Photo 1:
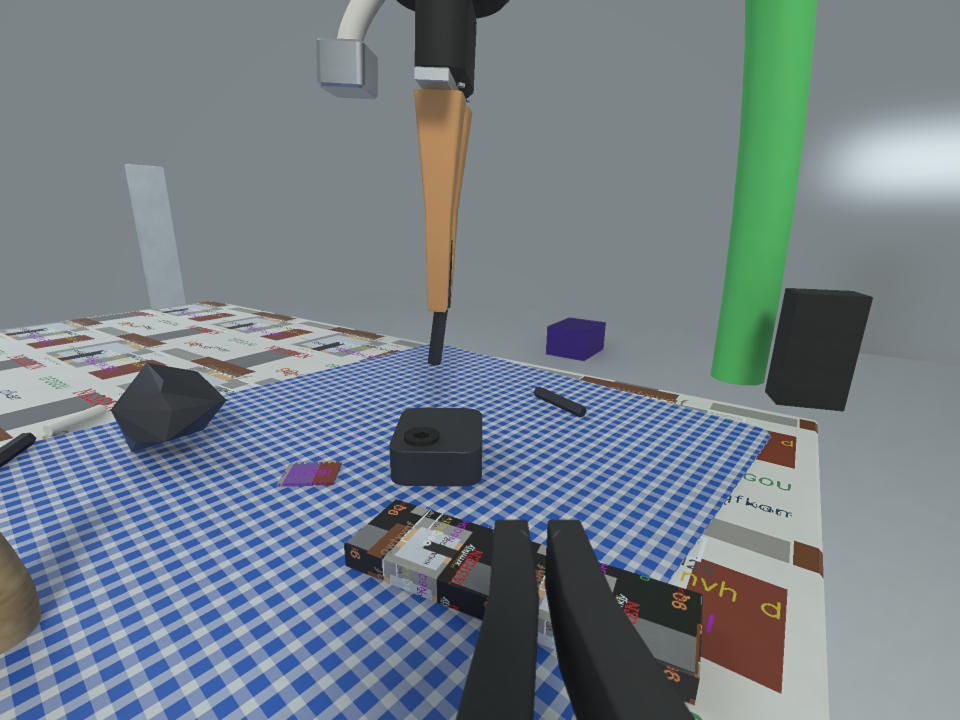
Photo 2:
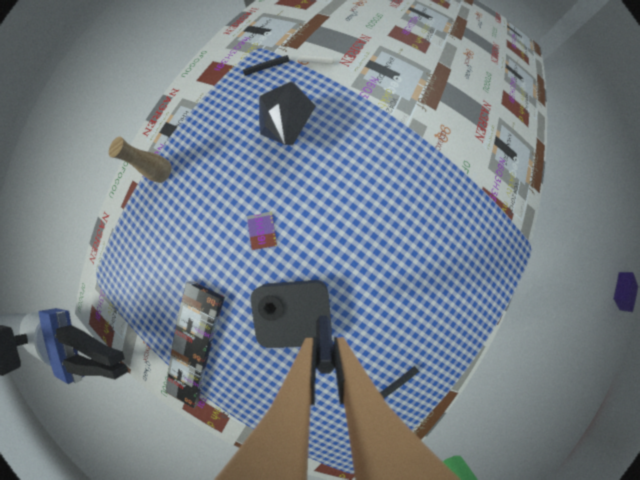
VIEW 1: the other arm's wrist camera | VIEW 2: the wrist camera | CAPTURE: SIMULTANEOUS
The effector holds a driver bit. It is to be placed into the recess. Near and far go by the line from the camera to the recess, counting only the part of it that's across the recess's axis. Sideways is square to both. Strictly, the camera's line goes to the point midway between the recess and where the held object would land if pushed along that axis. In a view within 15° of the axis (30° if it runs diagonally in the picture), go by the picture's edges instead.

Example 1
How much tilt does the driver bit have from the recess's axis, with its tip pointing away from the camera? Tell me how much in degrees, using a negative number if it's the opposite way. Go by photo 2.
-6.9
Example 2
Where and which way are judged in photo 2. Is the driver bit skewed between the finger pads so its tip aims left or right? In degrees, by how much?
Left, 0.3°
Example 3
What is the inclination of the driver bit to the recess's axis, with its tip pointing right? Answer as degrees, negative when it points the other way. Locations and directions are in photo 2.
-3.4
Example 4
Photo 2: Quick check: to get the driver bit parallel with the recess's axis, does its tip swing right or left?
Right
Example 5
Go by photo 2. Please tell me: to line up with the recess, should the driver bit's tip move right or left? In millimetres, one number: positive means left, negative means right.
+39.8
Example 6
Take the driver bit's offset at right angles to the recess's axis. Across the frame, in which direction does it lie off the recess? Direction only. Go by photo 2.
right
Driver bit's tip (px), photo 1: (434, 363)
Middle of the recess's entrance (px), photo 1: (421, 434)
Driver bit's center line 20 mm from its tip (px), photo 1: (437, 334)
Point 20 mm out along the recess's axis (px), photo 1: (421, 403)
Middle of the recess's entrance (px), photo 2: (270, 308)
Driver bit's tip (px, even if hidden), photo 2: (323, 320)
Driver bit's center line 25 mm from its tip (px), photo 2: (324, 338)
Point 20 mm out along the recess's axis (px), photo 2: (264, 314)
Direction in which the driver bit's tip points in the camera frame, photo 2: [-0.01, -0.08, 1.00]
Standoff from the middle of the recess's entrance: 31.4 mm
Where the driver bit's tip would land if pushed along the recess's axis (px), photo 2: (322, 309)
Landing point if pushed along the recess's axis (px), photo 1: (434, 407)
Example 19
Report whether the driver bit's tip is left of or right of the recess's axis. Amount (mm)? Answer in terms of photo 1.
Right, 8.7 mm
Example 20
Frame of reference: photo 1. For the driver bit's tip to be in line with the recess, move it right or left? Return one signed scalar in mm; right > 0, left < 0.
-8.7
